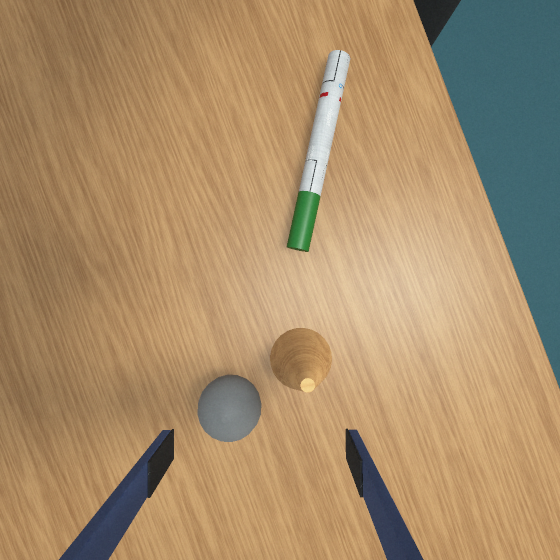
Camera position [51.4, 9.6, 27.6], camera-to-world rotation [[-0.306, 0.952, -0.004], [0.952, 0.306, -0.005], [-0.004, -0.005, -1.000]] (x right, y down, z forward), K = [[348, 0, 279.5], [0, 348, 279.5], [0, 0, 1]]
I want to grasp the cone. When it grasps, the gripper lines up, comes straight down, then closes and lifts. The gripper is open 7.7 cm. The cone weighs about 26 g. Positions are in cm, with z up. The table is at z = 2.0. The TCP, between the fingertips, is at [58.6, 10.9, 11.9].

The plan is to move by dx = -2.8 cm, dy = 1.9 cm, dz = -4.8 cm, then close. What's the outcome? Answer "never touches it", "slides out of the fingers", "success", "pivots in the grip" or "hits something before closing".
success
